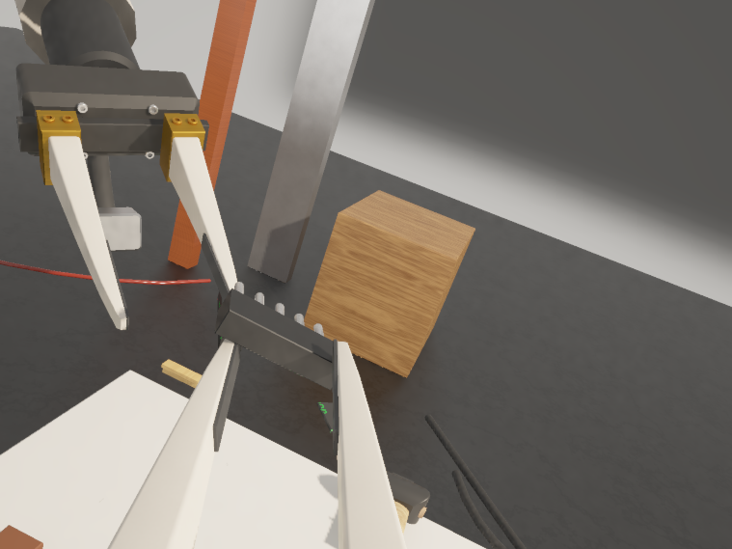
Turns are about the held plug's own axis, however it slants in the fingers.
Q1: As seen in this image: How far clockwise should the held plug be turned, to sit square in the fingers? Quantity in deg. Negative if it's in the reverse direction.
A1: -30.3

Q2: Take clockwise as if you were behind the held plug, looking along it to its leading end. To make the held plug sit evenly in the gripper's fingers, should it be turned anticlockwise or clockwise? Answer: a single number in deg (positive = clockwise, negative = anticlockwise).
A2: -30.3

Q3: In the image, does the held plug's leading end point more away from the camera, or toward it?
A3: Away
